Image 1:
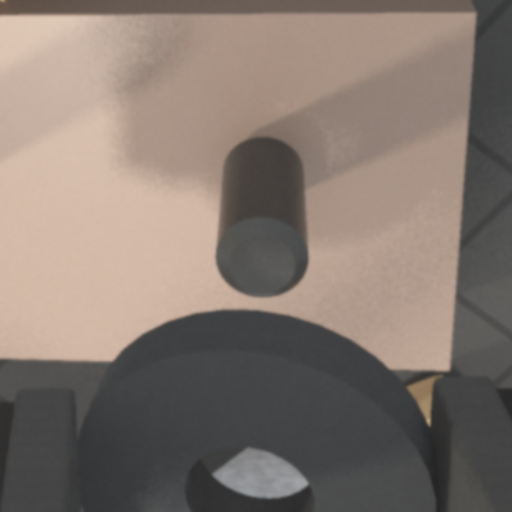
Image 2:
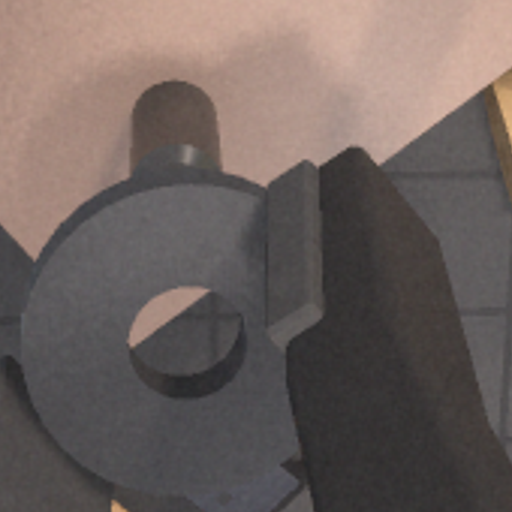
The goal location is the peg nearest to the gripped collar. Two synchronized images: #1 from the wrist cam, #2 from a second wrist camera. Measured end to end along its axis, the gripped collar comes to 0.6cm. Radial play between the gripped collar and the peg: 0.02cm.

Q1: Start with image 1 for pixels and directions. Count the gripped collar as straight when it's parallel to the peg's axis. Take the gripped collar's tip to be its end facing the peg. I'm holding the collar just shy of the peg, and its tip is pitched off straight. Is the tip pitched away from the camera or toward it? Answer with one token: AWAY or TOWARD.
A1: TOWARD
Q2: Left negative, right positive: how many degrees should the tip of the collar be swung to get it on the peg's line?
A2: -7°
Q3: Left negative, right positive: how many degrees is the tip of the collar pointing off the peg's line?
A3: 7°
